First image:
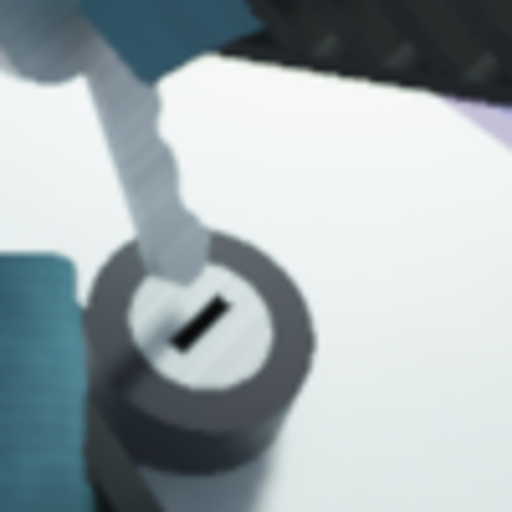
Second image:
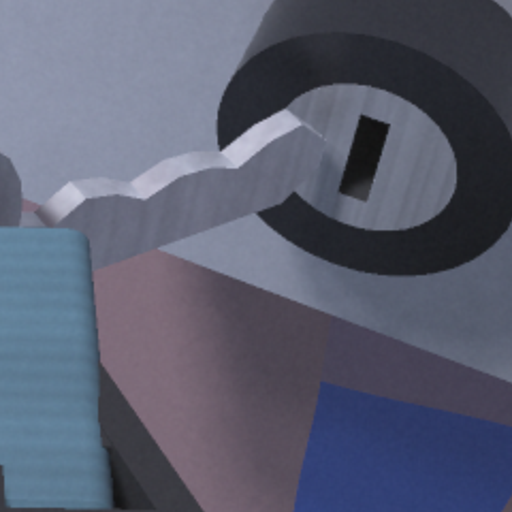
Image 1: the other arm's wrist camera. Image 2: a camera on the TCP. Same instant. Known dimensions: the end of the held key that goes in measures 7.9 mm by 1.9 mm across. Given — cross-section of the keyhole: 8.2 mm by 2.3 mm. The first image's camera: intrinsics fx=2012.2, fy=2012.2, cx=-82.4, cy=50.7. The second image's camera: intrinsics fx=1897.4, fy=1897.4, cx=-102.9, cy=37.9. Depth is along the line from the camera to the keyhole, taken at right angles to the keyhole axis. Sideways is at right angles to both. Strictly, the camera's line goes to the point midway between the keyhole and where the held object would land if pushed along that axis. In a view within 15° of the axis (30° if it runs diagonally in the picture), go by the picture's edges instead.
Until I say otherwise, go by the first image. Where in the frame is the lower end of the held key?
(188, 279)
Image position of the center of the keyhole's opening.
(200, 324)
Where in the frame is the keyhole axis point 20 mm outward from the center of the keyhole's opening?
(244, 216)
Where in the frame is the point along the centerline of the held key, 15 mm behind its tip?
(147, 154)
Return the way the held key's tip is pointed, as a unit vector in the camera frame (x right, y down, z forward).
[0.32, 0.85, 0.43]
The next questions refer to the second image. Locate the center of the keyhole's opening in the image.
(363, 158)
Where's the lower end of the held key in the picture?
(314, 144)
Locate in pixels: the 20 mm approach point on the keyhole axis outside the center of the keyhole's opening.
(286, 337)
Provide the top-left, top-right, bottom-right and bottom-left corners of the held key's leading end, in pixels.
(310, 125), (326, 140), (319, 164), (303, 149)
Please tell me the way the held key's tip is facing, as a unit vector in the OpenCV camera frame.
[0.87, -0.24, 0.43]
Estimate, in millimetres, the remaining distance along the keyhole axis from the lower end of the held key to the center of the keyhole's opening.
2.3 mm
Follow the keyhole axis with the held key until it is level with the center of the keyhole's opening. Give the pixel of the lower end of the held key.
(323, 126)
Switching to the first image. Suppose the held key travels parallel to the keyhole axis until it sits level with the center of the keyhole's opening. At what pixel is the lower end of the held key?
(183, 291)
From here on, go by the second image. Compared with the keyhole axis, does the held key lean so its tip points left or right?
right
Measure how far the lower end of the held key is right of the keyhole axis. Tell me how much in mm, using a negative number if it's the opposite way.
-3.7
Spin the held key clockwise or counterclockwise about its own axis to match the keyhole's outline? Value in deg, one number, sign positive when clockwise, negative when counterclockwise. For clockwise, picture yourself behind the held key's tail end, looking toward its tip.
+1.2
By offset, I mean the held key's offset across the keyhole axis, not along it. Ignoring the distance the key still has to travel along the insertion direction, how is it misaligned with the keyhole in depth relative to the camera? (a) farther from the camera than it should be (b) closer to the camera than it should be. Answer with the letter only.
b
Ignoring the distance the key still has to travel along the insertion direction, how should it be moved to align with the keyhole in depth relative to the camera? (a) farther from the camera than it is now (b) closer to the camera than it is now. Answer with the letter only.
a
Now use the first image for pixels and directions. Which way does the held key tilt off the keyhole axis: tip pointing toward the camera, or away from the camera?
toward
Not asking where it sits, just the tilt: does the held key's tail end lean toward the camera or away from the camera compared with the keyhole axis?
away
